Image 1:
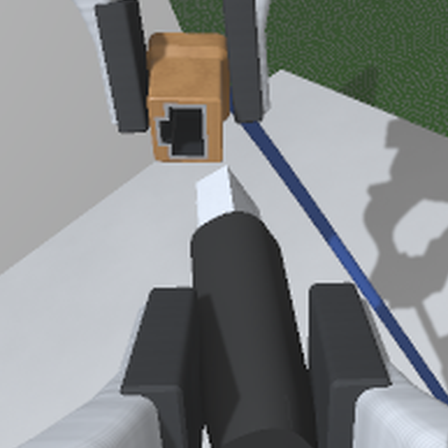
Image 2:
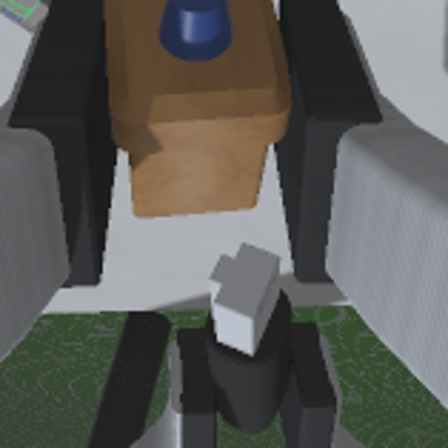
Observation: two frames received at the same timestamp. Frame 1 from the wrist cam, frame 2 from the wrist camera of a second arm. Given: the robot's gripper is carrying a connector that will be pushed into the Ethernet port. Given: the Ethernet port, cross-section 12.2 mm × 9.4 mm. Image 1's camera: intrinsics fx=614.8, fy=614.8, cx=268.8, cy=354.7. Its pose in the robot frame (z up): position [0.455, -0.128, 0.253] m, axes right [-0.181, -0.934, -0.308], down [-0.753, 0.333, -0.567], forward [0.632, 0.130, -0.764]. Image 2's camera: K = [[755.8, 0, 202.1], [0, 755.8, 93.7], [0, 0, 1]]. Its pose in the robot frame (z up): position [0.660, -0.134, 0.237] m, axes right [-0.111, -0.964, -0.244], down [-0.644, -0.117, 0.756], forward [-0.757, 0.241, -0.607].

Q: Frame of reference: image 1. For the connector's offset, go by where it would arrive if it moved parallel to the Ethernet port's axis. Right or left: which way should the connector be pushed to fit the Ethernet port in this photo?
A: It should be pushed to the left.
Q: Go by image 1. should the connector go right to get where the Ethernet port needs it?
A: no
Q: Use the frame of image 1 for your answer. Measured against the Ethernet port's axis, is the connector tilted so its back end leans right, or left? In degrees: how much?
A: 5° right
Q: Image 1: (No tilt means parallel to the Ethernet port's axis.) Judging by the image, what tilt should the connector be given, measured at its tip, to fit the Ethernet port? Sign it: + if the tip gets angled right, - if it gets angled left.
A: 5°
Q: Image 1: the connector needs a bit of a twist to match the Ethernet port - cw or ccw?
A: cw
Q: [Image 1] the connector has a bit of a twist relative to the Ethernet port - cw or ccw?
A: ccw
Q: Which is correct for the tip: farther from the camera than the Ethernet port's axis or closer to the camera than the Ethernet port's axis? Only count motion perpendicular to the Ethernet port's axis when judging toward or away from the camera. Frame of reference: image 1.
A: Closer
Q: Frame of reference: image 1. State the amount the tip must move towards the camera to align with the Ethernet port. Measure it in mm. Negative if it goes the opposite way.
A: -7
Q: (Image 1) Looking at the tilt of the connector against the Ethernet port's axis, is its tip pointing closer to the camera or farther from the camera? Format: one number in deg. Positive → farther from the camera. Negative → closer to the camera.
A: 5
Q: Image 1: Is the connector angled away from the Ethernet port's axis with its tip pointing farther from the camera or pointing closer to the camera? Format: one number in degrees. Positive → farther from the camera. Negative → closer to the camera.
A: 5
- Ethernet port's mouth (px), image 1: [186, 132]
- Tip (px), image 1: [228, 195]
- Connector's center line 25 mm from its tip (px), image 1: [242, 288]
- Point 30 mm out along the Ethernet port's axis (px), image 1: [180, 228]
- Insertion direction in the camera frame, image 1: [-0.04, -0.82, 0.57]
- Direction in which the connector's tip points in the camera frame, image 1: [-0.13, -0.77, 0.63]
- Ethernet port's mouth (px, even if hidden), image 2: [189, 159]
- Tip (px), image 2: [247, 278]
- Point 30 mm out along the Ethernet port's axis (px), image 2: [185, 254]
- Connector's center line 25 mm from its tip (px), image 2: [249, 341]
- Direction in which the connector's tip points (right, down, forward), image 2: [-0.06, -0.64, -0.76]
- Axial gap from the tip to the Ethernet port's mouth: 27 mm
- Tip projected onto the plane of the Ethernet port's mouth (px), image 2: [265, 194]
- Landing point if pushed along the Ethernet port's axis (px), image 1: [228, 108]
